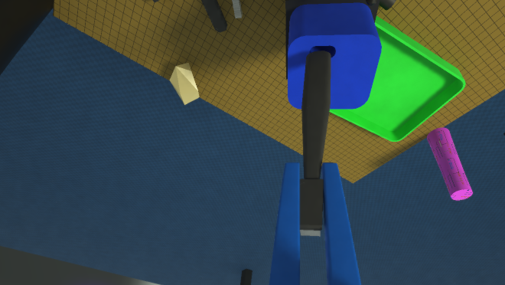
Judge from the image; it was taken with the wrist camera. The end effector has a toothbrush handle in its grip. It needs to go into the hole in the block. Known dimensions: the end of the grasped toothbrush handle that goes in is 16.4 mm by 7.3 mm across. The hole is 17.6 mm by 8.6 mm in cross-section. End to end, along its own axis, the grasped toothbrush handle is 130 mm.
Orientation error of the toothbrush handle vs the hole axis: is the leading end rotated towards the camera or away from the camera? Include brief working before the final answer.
If it were straight, the toothbrush handle would be seen about 28° from end-on
It's seen about 31° from end-on
Its back end leans 31 - 28 = 3° away from the camera, so its leading end points towards the camera
Answer: Towards
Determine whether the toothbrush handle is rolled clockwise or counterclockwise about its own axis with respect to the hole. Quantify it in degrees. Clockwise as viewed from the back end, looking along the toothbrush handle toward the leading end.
Counterclockwise, 7°
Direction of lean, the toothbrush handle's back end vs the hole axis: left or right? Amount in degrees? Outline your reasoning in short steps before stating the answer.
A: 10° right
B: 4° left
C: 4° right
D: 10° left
Leading end at (318, 54)
50 mm back along its center line: (315, 104)
If it were straight, that would be at (321, 100)
The difference has a component of 5.8 px left
At about 1.78 px/mm, that's 5.8 / 1.78 = 3.3 mm
Its back end leans asin(3.3 / 50) = 4° that way, so its leading end points right
Answer: B
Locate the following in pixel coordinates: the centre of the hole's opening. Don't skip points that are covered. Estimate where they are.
(322, 52)
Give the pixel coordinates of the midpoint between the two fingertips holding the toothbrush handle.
(310, 166)
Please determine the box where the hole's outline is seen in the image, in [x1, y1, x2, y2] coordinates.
[309, 45, 335, 58]
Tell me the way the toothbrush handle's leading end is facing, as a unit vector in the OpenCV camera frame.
[0.12, -0.84, 0.53]
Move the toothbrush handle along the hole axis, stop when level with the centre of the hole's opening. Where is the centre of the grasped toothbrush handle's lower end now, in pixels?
(318, 52)
